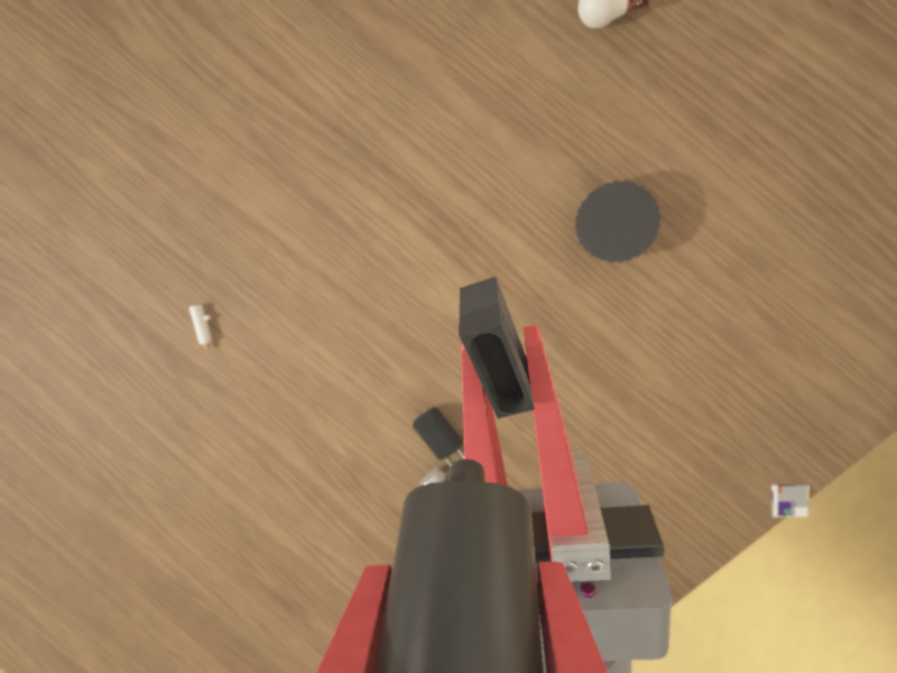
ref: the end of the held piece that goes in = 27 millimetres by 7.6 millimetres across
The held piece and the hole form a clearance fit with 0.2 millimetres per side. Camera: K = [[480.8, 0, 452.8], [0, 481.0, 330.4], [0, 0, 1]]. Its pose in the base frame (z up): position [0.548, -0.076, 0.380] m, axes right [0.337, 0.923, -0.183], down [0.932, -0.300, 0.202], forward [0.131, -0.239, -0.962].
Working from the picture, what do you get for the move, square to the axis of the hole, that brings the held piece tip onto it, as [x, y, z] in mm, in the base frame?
[-7.2, 11.2, 3.4]
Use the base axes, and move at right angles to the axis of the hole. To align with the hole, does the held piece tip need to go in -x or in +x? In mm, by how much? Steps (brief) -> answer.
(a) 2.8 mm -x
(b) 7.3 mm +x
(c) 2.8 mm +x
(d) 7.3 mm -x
Move right ≈ 8.0 mm, along [0.29, 0.95, -0.13]
Move away from the camera ≈ -11.2 mm, along [0.86, -0.32, -0.40]
x: 8.0 × 0.29 + -11.2 × 0.86 = -7.3 mm
Final answer: d
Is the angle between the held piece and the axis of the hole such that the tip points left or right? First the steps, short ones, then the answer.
Tip at (469, 497)
30 mm back along its center line: (463, 649)
If it were straight, that would be at (470, 649)
The difference has a component of 6.8 px left
At about 5.9 px/mm, that's 6.8 / 5.9 = 1.2 mm
Its tail end leans asin(1.2 / 30) = 2° that way, so its tip points right
Final answer: Right
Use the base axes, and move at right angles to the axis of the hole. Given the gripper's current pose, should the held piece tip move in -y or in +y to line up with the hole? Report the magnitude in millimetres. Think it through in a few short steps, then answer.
Move right ≈ 8.0 mm, along [0.29, 0.95, -0.13]
Move away from the camera ≈ -11.2 mm, along [0.86, -0.32, -0.40]
y: 8.0 × 0.95 + -11.2 × -0.32 = 11.2 mm
Final answer: +y, 11.2 mm
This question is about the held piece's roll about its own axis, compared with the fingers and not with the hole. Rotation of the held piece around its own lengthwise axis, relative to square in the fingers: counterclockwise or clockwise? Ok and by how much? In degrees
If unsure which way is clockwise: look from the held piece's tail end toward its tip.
0°
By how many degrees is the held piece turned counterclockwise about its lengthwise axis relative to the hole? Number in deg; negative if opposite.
-17
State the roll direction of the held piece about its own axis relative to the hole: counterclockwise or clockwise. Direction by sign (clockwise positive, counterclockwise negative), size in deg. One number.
17
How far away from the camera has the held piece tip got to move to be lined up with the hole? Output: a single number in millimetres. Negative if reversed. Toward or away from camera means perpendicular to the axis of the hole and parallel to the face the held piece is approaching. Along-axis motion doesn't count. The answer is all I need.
-11.2
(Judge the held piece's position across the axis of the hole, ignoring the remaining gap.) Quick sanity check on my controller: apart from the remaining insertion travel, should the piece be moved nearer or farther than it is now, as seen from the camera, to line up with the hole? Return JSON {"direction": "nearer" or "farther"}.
{"direction": "nearer"}
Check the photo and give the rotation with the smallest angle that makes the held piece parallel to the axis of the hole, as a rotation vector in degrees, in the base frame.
[-2, 1, 1]
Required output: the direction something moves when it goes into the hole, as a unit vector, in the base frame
[-0.42, 0.00, -0.91]
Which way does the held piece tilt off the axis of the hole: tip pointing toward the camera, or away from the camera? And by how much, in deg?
0°
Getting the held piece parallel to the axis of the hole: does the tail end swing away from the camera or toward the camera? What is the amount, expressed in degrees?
0°
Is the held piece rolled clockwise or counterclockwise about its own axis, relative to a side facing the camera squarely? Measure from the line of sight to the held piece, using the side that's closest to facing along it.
Counterclockwise
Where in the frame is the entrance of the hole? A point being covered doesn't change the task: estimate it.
(498, 375)
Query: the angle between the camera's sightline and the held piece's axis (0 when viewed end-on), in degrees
54°
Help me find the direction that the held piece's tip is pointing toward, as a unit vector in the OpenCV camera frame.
[0.06, -0.58, 0.81]
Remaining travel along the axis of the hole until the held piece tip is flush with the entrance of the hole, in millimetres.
27.8 mm
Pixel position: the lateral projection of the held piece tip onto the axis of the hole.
(506, 463)
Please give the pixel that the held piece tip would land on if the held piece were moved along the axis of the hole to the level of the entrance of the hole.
(469, 408)
